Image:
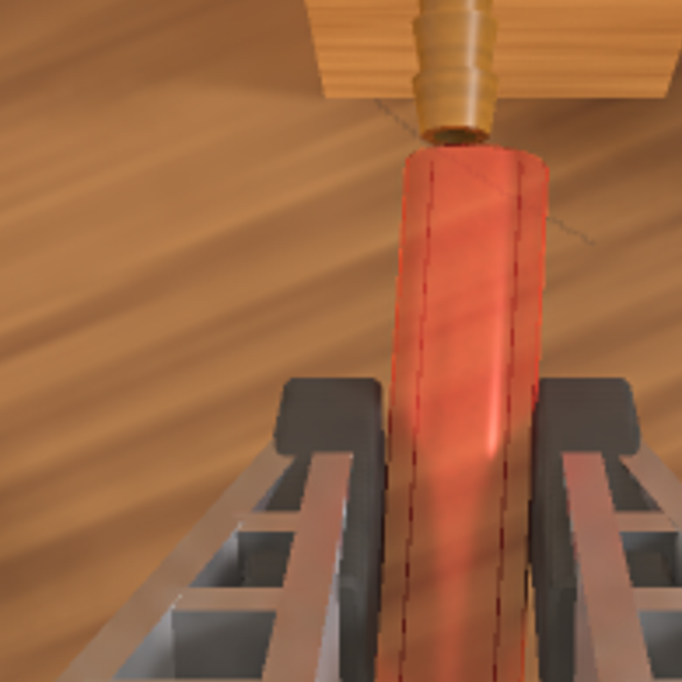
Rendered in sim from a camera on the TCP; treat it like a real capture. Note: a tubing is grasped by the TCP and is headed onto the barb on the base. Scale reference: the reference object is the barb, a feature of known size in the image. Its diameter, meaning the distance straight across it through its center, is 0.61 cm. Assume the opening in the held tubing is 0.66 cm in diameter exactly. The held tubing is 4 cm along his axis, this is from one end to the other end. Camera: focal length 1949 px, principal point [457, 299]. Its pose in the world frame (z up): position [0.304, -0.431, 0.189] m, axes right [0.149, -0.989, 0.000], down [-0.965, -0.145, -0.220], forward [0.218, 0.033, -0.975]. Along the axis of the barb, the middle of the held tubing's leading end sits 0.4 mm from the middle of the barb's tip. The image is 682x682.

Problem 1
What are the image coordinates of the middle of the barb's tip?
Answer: [455, 136]

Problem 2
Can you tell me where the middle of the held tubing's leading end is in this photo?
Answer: [477, 163]

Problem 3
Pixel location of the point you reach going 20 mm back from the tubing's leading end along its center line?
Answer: [461, 438]

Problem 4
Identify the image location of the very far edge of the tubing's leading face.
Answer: [476, 183]

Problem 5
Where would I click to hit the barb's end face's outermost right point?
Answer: [489, 136]

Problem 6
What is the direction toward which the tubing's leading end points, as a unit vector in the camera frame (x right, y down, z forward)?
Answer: [0.06, -0.97, 0.22]

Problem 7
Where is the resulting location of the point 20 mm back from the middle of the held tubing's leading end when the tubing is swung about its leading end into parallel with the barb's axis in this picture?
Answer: [477, 438]

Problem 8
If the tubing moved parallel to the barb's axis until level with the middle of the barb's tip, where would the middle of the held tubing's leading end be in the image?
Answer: [477, 157]

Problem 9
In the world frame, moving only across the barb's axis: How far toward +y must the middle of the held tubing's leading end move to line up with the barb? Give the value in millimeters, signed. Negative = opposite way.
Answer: 1.6

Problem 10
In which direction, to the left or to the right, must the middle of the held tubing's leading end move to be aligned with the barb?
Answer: left

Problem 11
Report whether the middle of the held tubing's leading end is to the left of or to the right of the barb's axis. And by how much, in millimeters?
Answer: 1.5 mm right

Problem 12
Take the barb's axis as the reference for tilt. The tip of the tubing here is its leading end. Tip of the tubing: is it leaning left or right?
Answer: Right.

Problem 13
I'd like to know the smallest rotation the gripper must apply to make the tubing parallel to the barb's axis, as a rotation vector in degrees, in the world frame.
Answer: [0, 0, 3]

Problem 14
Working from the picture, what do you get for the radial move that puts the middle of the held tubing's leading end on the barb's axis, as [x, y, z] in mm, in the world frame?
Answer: [-0.2, 1.6, 5.1]

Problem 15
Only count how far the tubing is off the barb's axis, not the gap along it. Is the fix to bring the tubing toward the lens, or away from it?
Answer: Toward the lens, 5.1 mm.

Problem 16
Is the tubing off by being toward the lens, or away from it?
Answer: Away from the lens, 5.1 mm.

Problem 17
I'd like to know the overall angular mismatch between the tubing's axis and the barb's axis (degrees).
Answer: 3
